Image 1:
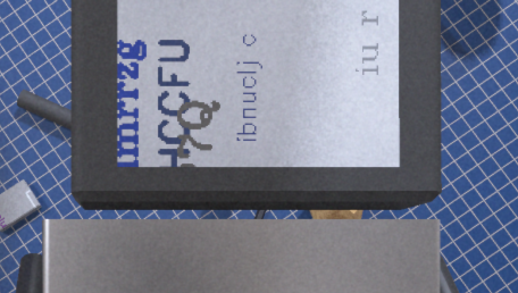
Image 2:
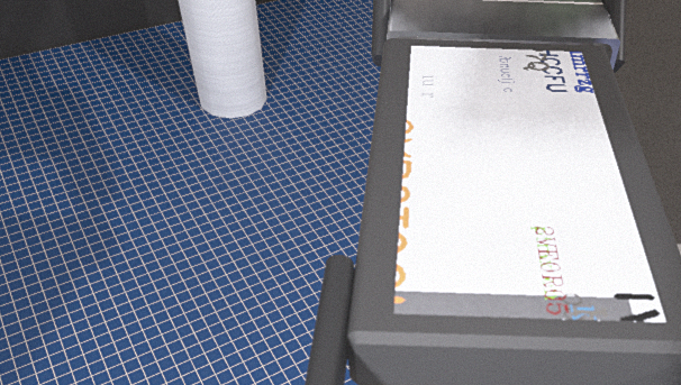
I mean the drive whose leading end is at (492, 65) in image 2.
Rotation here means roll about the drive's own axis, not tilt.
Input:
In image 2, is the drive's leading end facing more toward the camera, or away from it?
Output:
Away
